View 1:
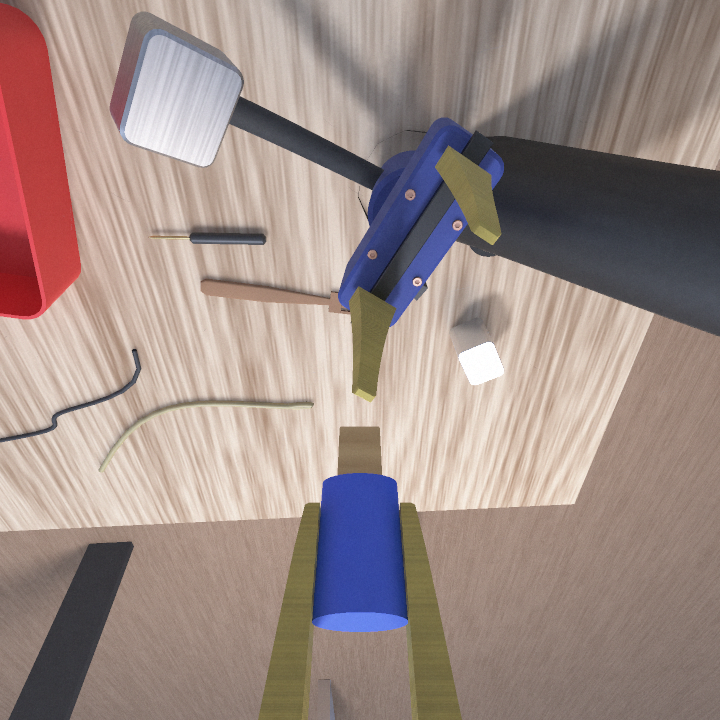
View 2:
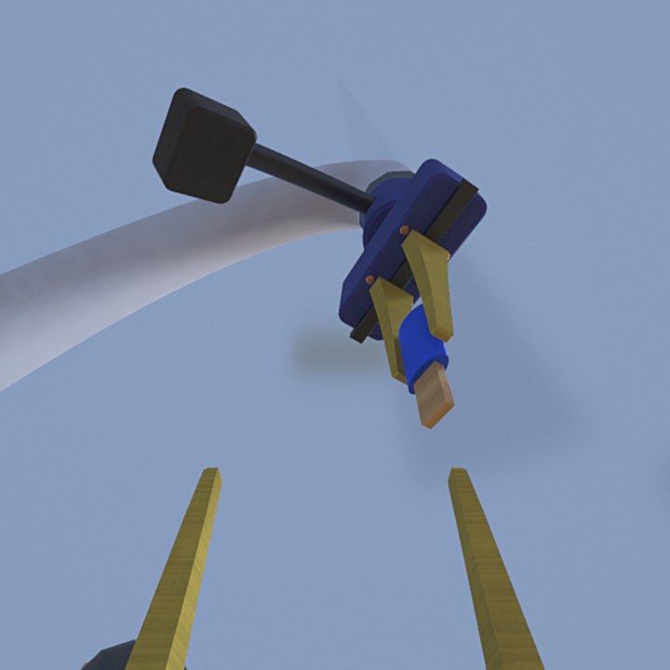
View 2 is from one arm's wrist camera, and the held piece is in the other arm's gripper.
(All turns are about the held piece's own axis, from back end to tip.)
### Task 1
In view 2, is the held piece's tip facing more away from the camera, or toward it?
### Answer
toward
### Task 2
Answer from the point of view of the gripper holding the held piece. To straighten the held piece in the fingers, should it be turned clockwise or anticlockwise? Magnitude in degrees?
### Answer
0°
